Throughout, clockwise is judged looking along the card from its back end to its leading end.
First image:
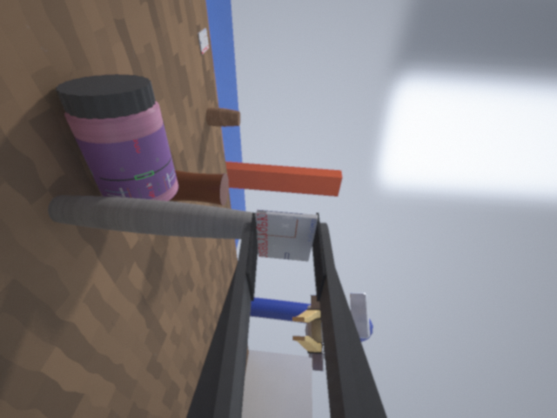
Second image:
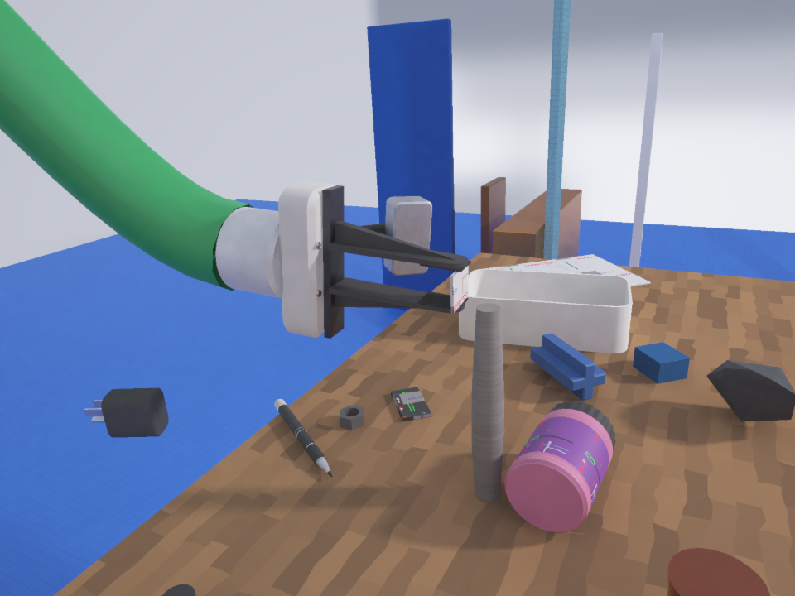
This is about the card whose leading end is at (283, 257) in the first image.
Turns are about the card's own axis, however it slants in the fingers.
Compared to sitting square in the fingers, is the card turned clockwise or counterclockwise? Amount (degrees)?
clockwise, 4°
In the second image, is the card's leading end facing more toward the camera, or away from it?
toward
